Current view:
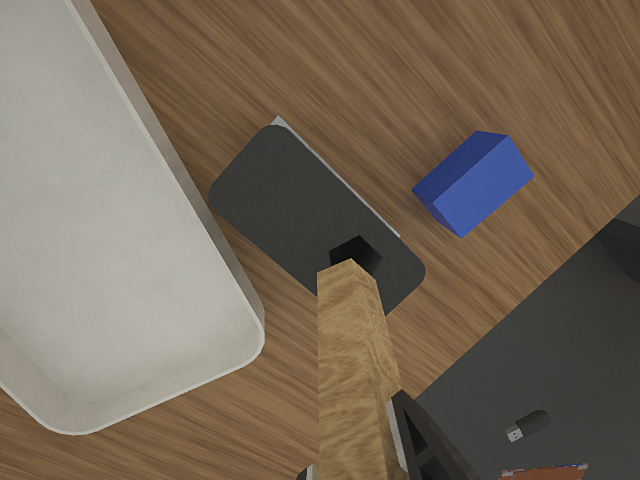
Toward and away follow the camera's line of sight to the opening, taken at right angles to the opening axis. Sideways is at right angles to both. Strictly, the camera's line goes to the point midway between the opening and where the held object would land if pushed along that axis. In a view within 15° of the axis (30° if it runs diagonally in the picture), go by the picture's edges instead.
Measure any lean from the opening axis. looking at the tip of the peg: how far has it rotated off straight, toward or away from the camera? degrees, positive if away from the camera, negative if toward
-10°

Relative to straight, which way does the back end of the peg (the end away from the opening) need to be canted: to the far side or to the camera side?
Camera side

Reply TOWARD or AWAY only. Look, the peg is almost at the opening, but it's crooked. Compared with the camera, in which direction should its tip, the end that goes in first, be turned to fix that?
AWAY

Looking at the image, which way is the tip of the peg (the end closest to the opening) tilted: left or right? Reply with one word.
right

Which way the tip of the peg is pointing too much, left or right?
It points too much to the right.

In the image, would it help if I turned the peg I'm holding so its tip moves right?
No

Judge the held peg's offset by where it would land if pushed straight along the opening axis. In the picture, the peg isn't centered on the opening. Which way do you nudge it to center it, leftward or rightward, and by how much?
Rightward, 7.2 mm
